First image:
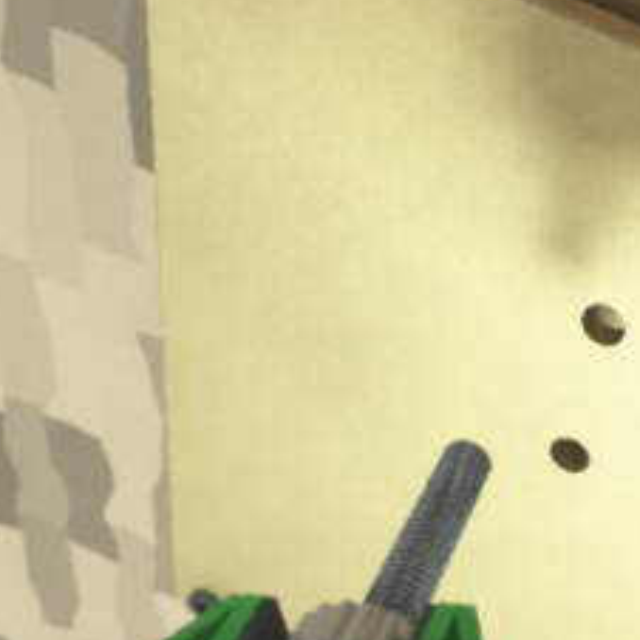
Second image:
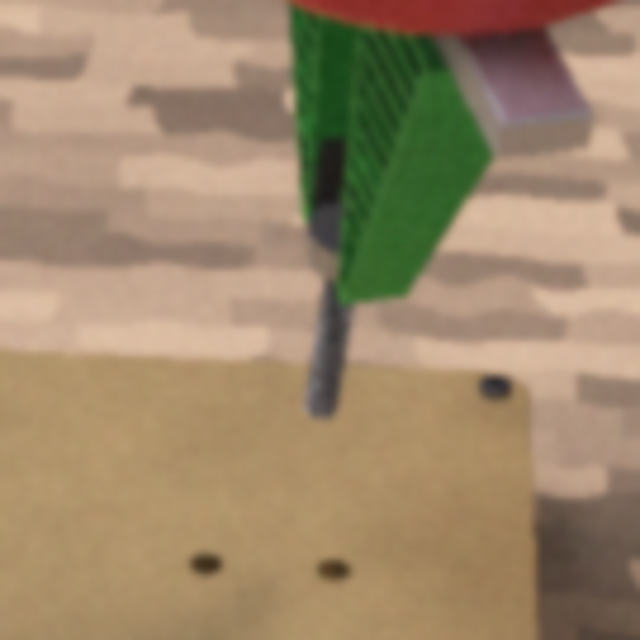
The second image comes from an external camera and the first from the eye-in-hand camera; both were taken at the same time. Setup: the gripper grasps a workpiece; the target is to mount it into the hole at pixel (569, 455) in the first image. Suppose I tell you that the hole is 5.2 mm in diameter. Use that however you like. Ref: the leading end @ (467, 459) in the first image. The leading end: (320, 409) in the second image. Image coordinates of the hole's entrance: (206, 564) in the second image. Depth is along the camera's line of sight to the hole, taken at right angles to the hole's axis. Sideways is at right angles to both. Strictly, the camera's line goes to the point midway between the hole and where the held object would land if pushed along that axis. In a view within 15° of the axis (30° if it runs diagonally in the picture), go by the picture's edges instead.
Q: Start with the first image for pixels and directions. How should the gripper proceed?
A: Swing the workpiece's back end 5° to the left and 6° away from the viewer, pivoting on its leading end. Shift the workpiece 9 mm to the right and 14 mm away from the viewer. Then push it straight in.
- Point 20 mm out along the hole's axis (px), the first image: (509, 557)
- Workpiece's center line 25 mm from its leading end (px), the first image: (385, 625)
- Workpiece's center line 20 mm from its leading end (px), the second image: (337, 305)
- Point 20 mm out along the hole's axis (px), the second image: (209, 455)
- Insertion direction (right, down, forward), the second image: [-0.02, 0.75, 0.66]
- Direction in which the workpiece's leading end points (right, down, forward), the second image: [-0.09, 0.67, 0.74]
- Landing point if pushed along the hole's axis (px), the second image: (313, 548)
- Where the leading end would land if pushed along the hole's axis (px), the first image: (556, 332)

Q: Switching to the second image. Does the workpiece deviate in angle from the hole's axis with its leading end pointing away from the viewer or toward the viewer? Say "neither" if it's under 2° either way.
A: Away
